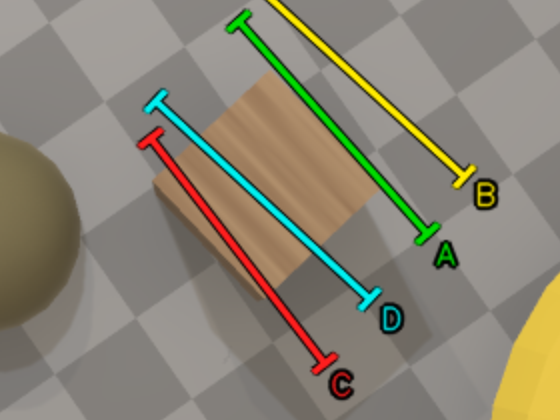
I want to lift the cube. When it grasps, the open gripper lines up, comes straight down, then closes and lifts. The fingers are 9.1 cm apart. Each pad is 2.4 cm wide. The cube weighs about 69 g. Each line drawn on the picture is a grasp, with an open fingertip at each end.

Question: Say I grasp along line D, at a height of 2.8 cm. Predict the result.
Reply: It's held firmly, and lifts cleanly.
